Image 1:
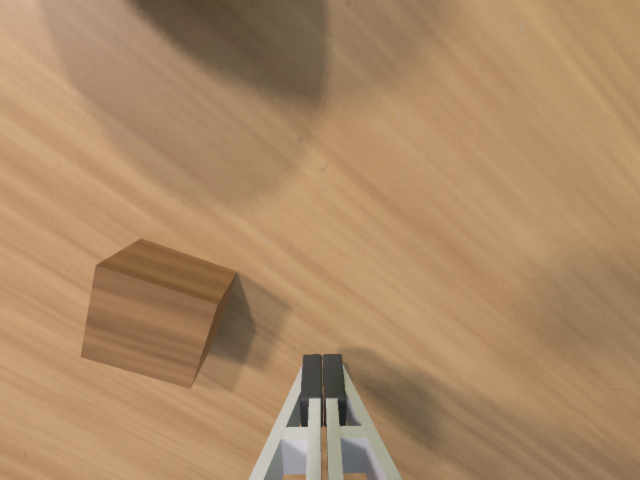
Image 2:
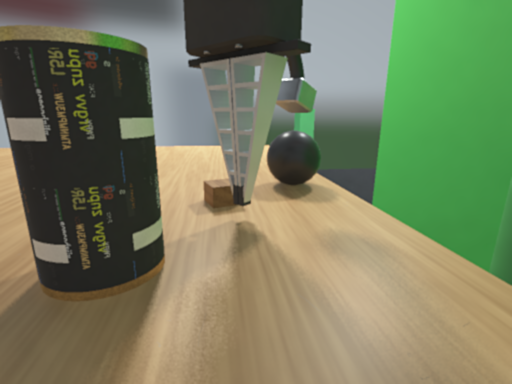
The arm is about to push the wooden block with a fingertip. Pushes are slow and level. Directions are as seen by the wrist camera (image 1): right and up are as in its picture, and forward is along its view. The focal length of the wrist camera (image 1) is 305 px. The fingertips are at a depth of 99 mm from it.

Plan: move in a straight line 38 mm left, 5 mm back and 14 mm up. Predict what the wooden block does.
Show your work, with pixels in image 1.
The push goes from [322, 366] to [198, 328].
In image 1, it goes mostly left.
The center of mass is at [164, 310]. Projected to the push's height, it's at [160, 315].
The push's line passes through the center of mass.
Pushing left, through the center of mass, slides it with almost no turn.
Answer: It slides along with almost no turn.
